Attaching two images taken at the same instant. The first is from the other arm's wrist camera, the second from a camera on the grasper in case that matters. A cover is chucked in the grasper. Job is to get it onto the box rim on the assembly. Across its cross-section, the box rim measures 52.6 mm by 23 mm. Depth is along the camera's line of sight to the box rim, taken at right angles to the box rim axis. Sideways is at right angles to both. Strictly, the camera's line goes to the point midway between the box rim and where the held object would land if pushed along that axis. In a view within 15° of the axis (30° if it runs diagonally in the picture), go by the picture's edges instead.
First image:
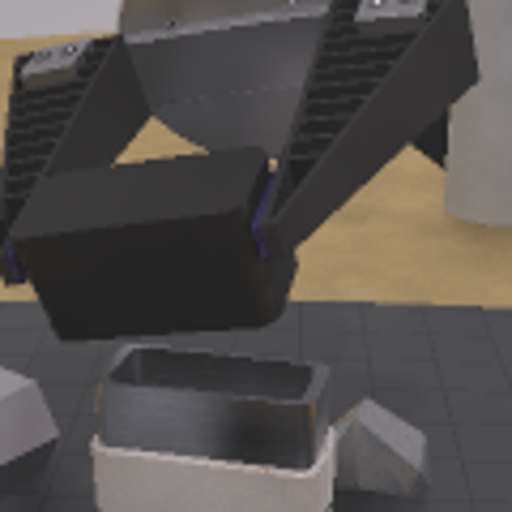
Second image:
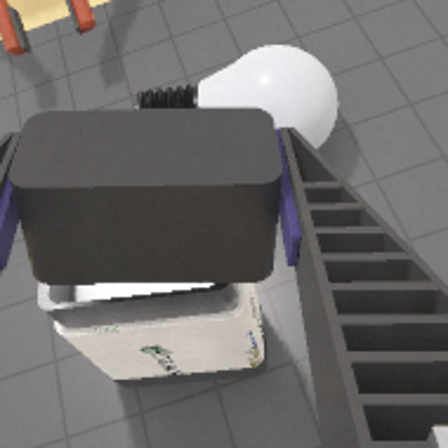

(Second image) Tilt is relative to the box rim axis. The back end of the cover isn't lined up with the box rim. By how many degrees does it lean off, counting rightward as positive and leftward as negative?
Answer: +17.8°

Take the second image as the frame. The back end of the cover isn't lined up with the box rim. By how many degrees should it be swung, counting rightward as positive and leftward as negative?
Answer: -17.8°

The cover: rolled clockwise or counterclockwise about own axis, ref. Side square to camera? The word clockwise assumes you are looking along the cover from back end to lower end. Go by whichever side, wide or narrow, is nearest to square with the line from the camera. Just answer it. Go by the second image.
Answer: clockwise

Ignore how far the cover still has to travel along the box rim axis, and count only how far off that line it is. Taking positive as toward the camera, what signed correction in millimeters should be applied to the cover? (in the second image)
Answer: -7.9 mm

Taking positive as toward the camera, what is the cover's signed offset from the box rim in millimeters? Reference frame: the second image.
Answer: +7.9 mm

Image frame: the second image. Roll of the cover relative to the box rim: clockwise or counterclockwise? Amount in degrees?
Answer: 0.4° clockwise

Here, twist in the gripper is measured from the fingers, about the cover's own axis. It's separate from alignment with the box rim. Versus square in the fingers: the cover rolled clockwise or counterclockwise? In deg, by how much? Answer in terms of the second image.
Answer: 0.0°

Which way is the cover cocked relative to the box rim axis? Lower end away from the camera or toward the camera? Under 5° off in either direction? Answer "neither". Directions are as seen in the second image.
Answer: toward
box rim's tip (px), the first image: (213, 372)
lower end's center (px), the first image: (175, 299)
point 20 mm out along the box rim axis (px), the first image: (211, 291)
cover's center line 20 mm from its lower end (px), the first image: (148, 228)
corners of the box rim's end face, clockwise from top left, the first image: (124, 343), (333, 364), (313, 406), (89, 381)
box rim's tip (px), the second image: (131, 259)
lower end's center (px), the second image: (153, 241)
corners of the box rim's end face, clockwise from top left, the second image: (43, 233), (224, 208), (232, 288), (36, 311)
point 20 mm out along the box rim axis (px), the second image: (109, 226)
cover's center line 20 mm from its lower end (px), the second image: (148, 179)
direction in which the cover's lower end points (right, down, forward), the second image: [0.04, 0.79, 0.61]
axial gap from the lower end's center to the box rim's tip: 0.0160 m
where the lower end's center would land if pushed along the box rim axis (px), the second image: (167, 267)
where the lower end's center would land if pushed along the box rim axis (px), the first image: (177, 362)

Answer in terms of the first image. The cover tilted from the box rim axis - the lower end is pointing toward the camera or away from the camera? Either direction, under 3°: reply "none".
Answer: away

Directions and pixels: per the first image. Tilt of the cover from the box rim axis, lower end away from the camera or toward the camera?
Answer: away
